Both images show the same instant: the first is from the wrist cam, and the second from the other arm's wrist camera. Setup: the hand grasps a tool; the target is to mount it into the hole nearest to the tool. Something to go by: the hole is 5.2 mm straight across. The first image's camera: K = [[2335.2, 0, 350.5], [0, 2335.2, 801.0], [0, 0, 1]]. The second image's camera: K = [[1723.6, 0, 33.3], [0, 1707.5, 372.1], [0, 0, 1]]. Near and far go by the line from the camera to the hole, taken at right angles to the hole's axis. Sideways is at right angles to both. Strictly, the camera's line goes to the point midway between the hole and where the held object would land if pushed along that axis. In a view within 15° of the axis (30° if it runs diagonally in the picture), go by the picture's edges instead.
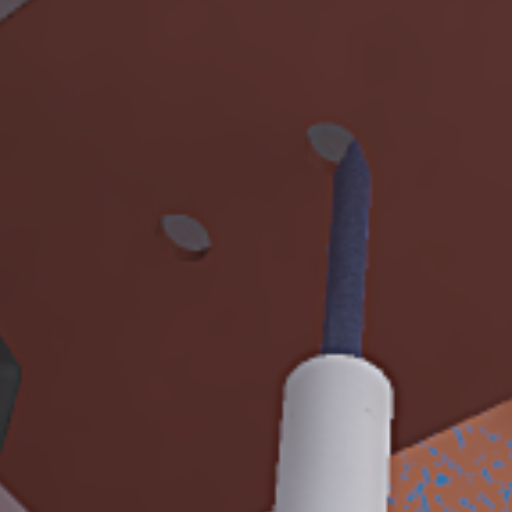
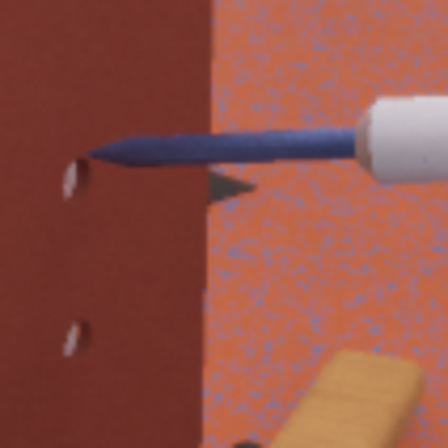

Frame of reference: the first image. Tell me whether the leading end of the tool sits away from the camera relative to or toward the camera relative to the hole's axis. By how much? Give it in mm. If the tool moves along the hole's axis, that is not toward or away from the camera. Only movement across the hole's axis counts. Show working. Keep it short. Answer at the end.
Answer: The first image: tip at [354, 140], hole at [331, 149]
The second image: tip at [86, 154], hole at [77, 181]
Let g be the gap along the axis, d the offset away from the first image's camera, and s the offset to the right in the first image
s ≈ 1.5 mm
In the first image it looks -1.5 mm out along the axis: 0.62 g + 0.78 d = -1.5
In the second image it looks 0.3 mm out along the axis: 0.86 g + 0.38 d + 0.33 s = 0.3
Solving: g = 1.0 mm, d = -2.7 mm
Answer: Toward, 2.7 mm
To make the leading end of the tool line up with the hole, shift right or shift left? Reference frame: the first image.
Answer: Left
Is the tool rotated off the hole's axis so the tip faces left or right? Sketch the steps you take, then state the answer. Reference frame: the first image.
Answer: Tip at [354, 140]
30 mm back along its center line: [338, 388]
If it were straight, that would be at [244, 362]
The difference has a component of 95.6 px right
At about 13.04 px/mm, that's 95.6 / 13.04 = 7.3 mm
Its tail end leans asin(7.3 / 30) = 14° that way, so its tip points left
Answer: Left
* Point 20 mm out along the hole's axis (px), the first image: [259, 290]
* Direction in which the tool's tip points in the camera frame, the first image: [0.04, -0.80, 0.59]
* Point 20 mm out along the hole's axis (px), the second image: [247, 214]
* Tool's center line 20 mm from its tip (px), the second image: [272, 146]
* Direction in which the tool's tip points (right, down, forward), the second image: [-0.91, -0.01, 0.41]
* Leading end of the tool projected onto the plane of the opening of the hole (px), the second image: [77, 152]
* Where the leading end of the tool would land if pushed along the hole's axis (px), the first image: [358, 133]
